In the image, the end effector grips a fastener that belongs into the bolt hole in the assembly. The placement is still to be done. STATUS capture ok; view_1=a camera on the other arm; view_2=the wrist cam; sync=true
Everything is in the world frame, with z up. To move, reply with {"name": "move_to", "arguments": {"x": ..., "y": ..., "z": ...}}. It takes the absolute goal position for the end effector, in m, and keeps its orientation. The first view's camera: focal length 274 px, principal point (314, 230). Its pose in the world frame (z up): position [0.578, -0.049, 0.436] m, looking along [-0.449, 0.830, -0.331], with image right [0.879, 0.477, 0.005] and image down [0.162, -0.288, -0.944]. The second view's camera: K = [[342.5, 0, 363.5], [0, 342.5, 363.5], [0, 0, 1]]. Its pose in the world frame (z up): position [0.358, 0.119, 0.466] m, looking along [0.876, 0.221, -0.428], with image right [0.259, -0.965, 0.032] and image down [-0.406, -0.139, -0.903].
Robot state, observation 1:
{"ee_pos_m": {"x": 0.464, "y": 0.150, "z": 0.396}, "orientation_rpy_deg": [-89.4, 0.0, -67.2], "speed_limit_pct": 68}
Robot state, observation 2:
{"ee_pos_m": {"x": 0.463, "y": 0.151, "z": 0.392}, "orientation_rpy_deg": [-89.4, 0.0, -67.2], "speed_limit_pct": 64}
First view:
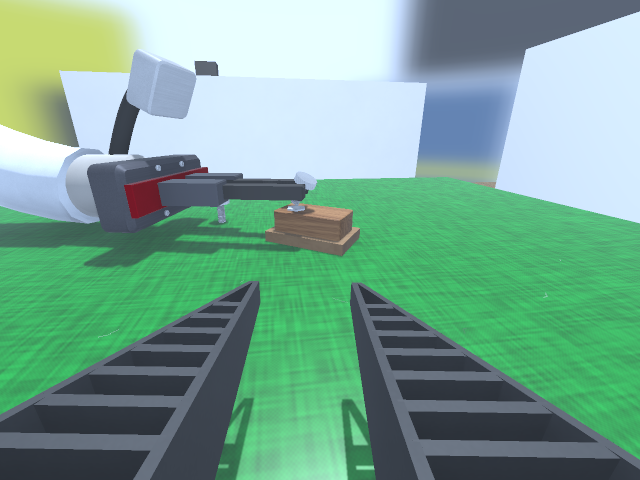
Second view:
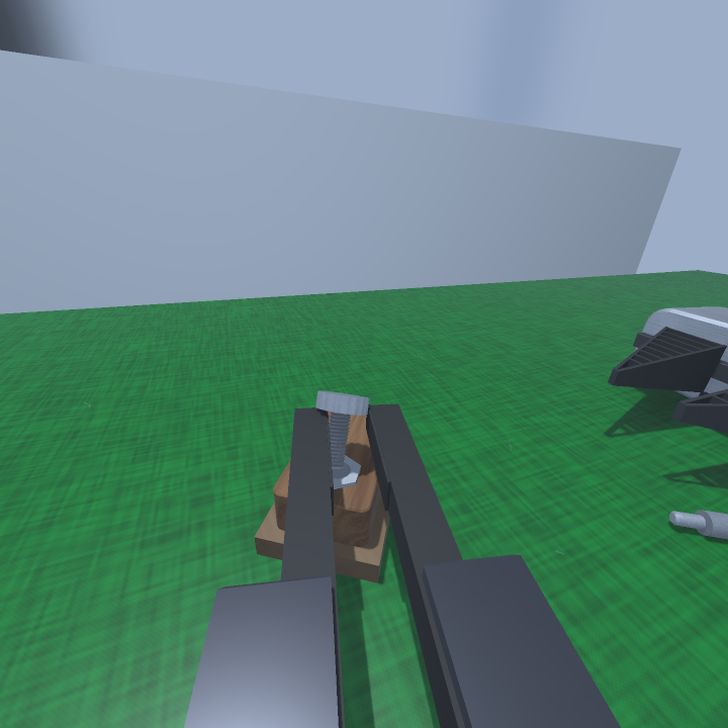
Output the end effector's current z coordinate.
0.392
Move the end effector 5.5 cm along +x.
{"name": "move_to", "arguments": {"x": 0.518, "y": 0.151, "z": 0.392}}
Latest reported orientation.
[-89.4, 0.0, -67.2]
